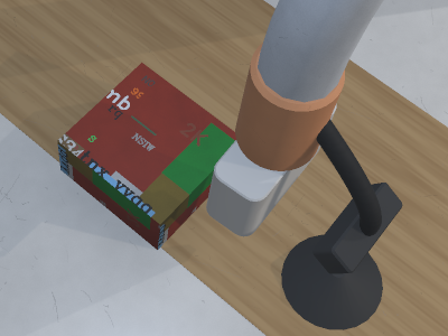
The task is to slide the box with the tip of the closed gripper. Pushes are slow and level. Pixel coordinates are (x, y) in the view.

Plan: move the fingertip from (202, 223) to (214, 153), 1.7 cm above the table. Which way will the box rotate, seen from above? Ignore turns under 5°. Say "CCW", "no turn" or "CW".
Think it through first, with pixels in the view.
In the view, it goes mostly up.
The center of mass is at (149, 154). Projected to the push's height, it's at (149, 159).
The push's line passes right of the center of mass.
Pushing up, right of the center of mass, turns it counterclockwise.
Answer: CCW
